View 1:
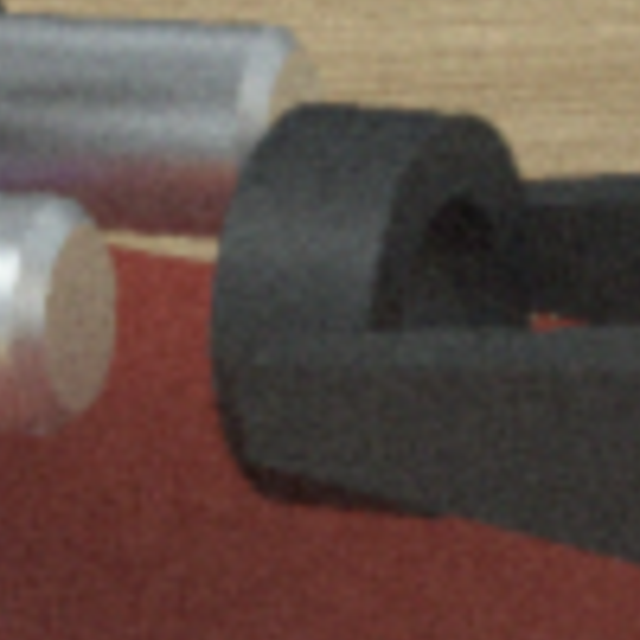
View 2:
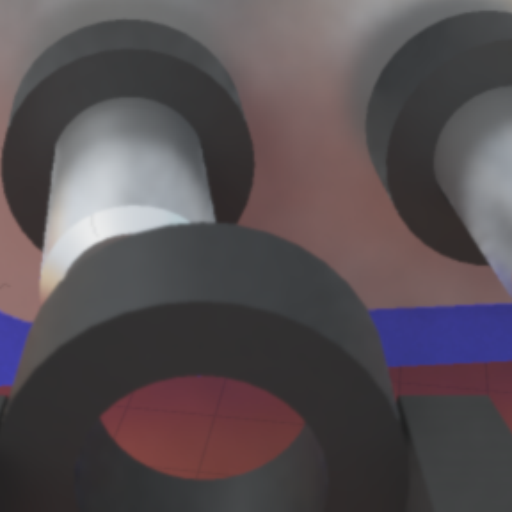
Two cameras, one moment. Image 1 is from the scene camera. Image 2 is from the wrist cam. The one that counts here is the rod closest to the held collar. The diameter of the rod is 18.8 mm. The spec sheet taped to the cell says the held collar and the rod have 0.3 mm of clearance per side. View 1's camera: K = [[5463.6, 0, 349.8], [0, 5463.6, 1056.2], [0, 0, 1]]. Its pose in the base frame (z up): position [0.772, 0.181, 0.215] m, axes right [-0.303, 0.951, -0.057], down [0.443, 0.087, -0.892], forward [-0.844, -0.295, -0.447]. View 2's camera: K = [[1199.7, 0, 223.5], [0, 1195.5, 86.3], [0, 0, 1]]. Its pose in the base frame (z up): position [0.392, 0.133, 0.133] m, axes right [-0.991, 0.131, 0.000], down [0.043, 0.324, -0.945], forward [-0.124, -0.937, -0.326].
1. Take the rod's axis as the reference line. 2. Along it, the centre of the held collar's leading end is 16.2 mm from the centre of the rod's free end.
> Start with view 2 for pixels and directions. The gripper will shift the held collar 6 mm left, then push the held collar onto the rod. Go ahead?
No. Swing the held collar's tail end 5° right, pivoting on its leading end. Then make that move, and slide it straight on.
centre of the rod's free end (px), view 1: [80, 318]
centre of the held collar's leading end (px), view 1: [297, 303]
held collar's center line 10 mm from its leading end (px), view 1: [412, 314]
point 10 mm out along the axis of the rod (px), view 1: [197, 325]
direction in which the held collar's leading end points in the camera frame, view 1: [-0.90, -0.14, 0.41]
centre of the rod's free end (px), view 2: [133, 300]
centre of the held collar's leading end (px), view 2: [203, 386]
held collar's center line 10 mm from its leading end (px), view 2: [201, 457]
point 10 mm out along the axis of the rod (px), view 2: [135, 353]
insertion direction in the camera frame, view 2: [-0.09, -0.33, 0.94]
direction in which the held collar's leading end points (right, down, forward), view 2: [0.00, -0.32, 0.95]
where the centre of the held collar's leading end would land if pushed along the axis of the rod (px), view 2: [191, 295]
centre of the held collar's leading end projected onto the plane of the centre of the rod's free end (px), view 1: [108, 291]
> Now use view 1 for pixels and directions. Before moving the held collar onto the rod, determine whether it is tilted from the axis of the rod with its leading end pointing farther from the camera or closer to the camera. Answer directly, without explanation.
farther
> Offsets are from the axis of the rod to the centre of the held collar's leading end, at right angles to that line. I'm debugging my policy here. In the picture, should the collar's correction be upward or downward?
Downward
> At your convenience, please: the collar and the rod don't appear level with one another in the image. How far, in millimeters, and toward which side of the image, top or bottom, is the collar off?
Toward the top, 2 mm
